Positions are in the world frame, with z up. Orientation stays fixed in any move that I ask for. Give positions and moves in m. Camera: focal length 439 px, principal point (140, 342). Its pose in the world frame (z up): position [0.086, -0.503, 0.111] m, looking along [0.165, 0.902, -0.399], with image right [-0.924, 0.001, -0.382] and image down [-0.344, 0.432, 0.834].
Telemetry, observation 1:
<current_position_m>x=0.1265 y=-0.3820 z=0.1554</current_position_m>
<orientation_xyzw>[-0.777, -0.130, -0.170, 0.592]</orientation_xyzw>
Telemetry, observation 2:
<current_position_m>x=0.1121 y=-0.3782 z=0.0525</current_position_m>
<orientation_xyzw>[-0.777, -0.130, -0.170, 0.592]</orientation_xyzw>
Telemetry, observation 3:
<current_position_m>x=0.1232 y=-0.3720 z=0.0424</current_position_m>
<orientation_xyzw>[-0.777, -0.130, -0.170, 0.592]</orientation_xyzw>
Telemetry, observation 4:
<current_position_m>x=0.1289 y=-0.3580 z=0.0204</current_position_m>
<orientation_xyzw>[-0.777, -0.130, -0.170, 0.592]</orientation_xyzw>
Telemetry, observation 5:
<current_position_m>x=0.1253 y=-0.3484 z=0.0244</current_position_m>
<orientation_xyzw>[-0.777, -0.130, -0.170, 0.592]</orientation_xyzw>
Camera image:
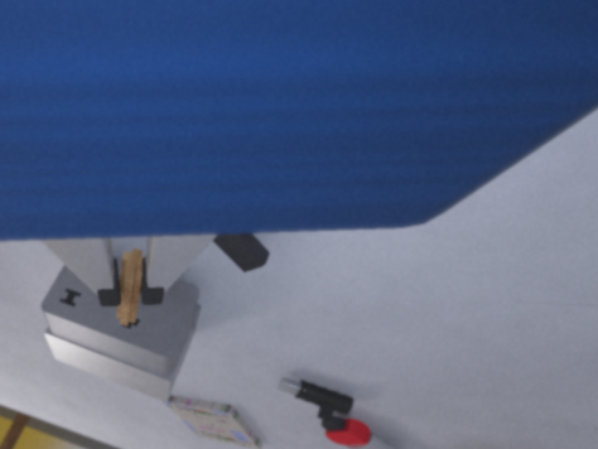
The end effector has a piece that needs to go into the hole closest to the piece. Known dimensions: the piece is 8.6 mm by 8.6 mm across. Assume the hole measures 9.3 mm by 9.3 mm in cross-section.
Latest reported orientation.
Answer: [-0.777, -0.130, -0.170, 0.592]
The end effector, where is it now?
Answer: x=0.1253 y=-0.3484 z=0.0244
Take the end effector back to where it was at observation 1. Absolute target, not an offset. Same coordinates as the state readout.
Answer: x=0.1265 y=-0.3820 z=0.1554
